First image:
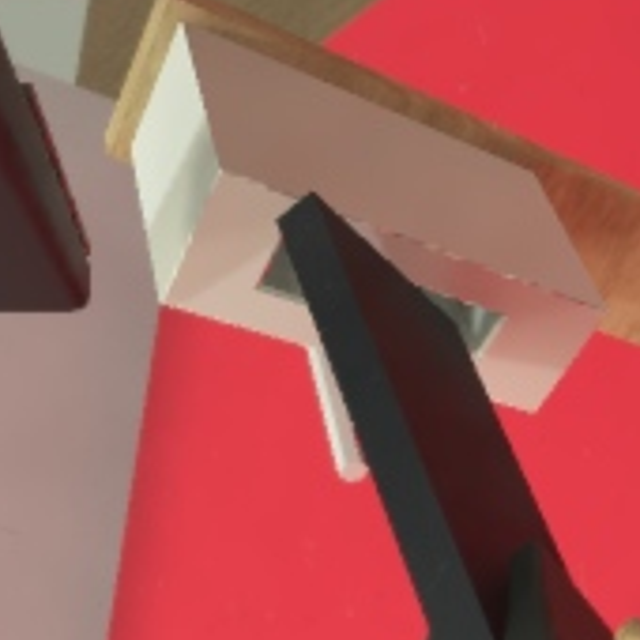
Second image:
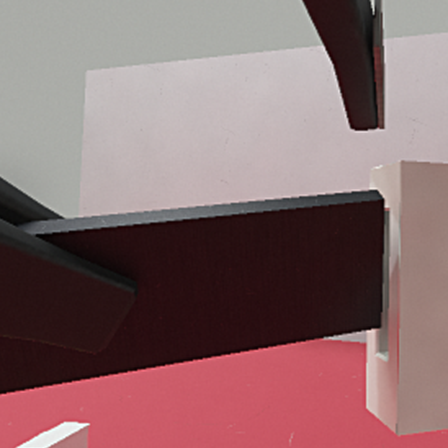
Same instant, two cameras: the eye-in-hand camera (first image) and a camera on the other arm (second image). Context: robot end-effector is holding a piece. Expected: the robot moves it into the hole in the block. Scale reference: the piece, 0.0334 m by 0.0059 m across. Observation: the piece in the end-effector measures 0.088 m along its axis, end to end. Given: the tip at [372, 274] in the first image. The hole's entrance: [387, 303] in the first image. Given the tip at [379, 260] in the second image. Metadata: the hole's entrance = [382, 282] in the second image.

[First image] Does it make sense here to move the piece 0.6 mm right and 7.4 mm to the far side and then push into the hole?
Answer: No. Tilt the piece's tail end 8 degrees to the near side, pivoting on its tip. Turn it 24 degrees counterclockwise, as seen from its tail end. Then make that move, and guide it straight in.
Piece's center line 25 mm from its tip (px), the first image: [430, 414]
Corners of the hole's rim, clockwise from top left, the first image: [283, 242], [503, 317], [477, 356], [261, 287]
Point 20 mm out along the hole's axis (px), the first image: [422, 397]
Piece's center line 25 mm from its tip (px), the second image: [271, 275]
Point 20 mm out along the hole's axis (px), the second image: [300, 284]
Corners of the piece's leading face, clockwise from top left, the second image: [377, 189], [385, 199], [382, 327], [374, 314]
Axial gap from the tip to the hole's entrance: 2.6 mm
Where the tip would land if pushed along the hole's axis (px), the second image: [390, 260]
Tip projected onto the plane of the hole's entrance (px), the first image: [367, 262]
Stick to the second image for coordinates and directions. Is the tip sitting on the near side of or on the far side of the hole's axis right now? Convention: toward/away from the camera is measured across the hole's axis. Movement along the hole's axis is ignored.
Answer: Near side
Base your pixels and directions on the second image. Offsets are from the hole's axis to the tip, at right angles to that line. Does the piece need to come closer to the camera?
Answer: No.
